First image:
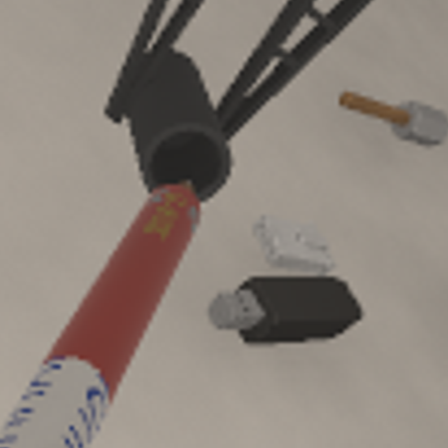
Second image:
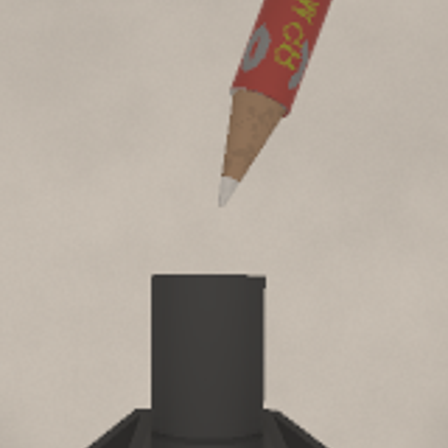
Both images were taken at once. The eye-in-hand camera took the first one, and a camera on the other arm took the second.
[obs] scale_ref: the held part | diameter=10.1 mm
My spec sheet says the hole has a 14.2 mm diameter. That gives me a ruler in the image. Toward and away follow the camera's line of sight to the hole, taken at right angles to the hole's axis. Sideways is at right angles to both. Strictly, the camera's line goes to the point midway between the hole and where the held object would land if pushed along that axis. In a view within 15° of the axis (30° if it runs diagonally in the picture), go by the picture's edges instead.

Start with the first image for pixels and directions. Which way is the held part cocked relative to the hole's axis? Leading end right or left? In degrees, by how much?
right, 14°
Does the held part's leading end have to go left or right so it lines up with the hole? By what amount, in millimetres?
right, 0.6 mm
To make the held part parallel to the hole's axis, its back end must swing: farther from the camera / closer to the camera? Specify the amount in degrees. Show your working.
Leading end at (188, 183)
50 mm back along its center line: (135, 278)
If it were straight, that would be at (234, 329)
The difference has a component of 67.3 px closer to the camera
At about 5.39 px/mm, that's 67.3 / 5.39 = 12.5 mm
Its back end leans asin(12.5 / 50) = 14° that way, so its leading end points farther from the camera
Final answer: farther, 14°
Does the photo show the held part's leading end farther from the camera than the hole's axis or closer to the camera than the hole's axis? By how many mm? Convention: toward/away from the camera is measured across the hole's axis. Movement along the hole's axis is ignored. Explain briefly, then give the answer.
The first image: leading end at (188, 183), hole at (186, 165)
The second image: leading end at (220, 205), hole at (208, 275)
Let g be the gap along the axis, d the offset away from the first image's camera, and s the offset to the right in the first image
s ≈ -0.6 mm
In the first image it looks 3.3 mm out along the axis: 0.46 g + 0.89 d = 3.3
In the second image it looks 11.1 mm out along the axis: 1.0 g - 0.01 d + 0.02 s = 11.1
Solving: g = 11.1 mm, d = -2.0 mm
Final answer: closer, 2.0 mm
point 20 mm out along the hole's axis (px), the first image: (201, 213)
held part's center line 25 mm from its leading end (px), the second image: (276, 56)
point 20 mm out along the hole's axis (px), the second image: (209, 148)
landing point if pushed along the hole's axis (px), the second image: (220, 275)
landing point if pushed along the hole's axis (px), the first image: (180, 158)
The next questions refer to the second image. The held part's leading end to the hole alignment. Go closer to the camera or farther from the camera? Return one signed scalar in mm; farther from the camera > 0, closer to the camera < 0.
0.7
